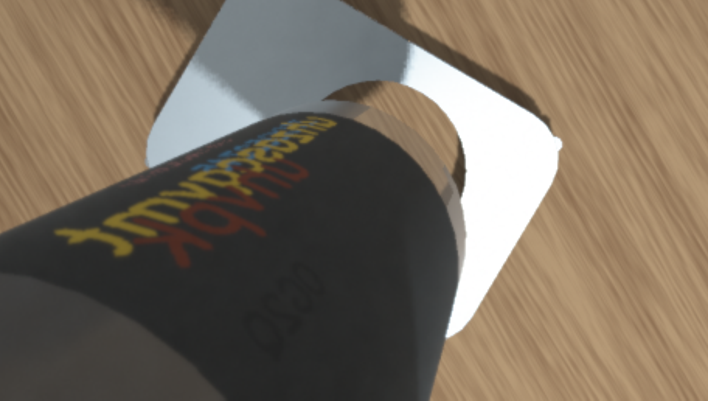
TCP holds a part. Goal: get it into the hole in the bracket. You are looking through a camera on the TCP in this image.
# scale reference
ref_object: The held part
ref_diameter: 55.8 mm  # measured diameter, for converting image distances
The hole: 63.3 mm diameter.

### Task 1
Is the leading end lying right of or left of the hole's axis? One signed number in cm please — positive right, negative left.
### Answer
0.0
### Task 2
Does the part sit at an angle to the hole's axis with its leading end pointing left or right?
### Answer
right
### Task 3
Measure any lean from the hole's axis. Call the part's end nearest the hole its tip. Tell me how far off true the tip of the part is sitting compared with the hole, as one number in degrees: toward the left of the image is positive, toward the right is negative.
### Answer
-9°
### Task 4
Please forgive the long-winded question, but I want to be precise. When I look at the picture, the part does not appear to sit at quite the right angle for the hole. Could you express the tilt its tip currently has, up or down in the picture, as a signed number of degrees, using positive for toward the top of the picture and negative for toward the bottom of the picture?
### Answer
+2°
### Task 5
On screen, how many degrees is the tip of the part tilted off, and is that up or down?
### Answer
2°, up
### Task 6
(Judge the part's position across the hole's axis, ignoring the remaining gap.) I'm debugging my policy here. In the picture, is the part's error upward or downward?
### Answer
Upward
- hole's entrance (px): [377, 169]
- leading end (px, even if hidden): [339, 227]
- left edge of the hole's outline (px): [289, 169]
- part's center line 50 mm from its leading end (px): [224, 360]
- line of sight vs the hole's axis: 14 degrees
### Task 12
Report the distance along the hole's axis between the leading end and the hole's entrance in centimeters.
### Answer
Hard to tell when looking along the axis: roughly 7.5 to 9.9 cm. A side view would help.
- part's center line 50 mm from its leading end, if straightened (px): [279, 349]
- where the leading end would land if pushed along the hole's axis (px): [378, 148]
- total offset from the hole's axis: 0.8 cm
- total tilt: 9 degrees
